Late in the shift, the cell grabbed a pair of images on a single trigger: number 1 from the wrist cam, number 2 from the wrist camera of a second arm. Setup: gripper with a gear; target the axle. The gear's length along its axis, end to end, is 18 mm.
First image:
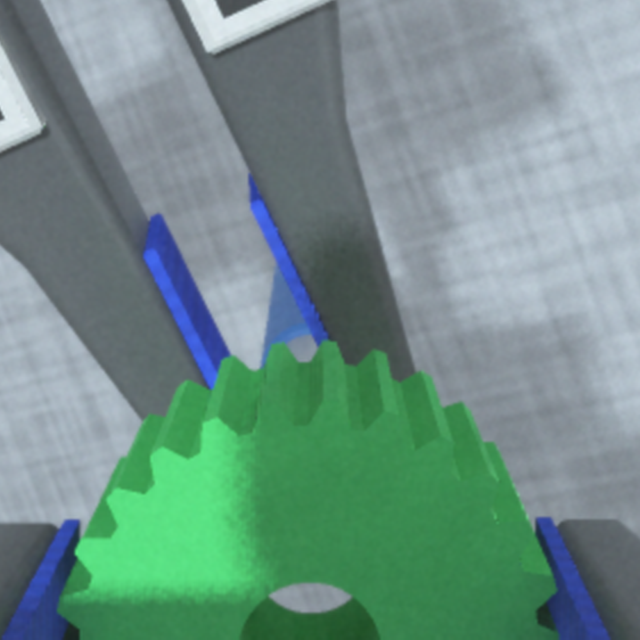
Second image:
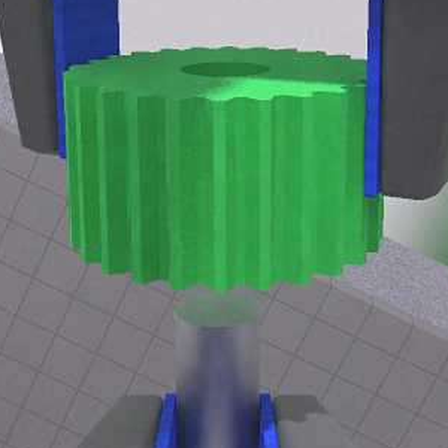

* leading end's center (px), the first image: (311, 553)
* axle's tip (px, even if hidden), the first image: (312, 489)
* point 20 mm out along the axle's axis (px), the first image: (311, 585)
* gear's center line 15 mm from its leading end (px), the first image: (310, 632)
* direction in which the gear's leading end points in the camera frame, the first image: [-0.01, -0.02, 1.00]
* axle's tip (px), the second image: (217, 308)
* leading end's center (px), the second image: (225, 229)
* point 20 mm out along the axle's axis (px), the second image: (217, 135)
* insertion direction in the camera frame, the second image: [0.00, 0.99, 0.17]
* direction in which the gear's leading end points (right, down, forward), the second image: [0.01, 0.98, 0.19]
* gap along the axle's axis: 8.7 mm
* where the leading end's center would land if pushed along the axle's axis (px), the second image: (226, 302)
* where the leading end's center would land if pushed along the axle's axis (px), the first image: (311, 513)
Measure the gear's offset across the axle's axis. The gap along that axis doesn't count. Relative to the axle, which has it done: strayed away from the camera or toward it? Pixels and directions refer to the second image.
away
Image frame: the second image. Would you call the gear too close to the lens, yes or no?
No
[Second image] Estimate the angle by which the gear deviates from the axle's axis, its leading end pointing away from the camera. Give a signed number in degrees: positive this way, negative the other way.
1
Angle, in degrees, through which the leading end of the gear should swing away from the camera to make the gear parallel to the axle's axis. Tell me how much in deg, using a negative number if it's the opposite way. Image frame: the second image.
-1
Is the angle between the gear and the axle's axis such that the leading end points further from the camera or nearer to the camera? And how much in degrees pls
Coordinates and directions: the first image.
further, 1°
